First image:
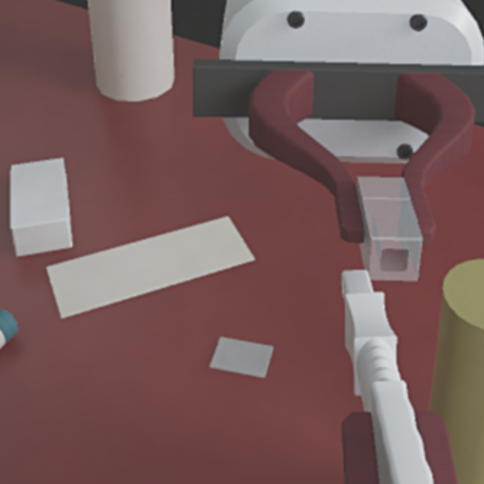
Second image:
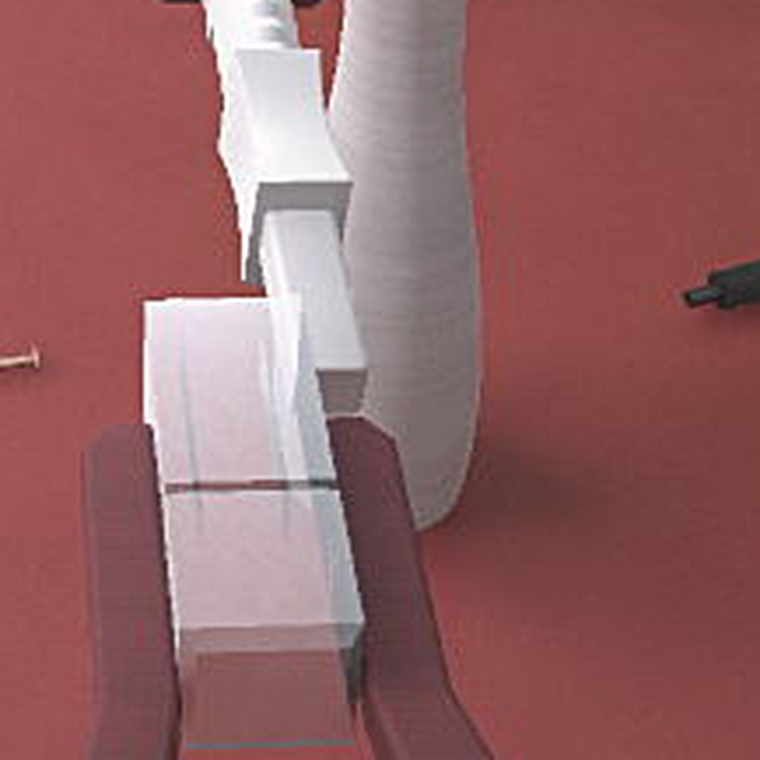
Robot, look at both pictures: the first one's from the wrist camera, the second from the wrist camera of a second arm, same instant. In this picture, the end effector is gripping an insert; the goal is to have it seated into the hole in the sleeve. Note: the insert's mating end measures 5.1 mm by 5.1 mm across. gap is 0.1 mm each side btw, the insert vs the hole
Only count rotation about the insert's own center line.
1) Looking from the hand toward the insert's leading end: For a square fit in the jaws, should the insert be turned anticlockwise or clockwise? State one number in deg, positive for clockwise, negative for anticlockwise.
0
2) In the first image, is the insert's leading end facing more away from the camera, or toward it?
away
